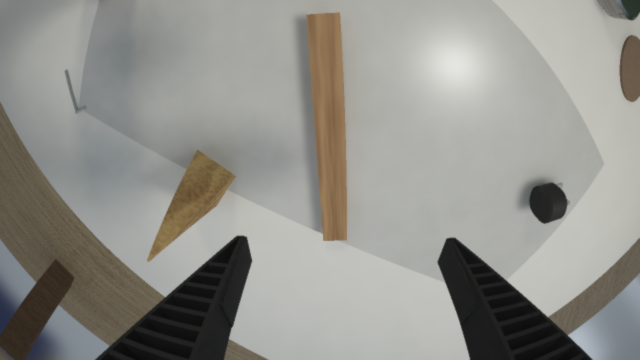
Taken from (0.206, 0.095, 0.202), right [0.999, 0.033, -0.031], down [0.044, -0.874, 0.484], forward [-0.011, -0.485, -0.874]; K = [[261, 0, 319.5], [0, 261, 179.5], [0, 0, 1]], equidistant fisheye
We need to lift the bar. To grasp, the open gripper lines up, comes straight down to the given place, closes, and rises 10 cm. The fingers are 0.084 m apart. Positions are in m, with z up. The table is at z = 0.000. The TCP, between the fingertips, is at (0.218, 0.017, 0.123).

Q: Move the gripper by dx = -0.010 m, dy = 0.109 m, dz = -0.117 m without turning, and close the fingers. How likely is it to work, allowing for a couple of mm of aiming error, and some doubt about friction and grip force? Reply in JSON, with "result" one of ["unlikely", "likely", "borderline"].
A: {"result": "borderline"}
